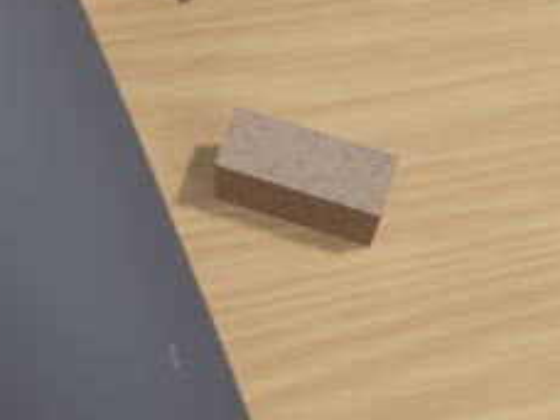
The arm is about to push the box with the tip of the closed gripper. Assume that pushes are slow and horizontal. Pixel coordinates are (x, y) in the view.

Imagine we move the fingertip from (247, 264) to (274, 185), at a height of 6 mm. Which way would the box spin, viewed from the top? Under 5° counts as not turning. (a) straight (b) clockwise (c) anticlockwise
b
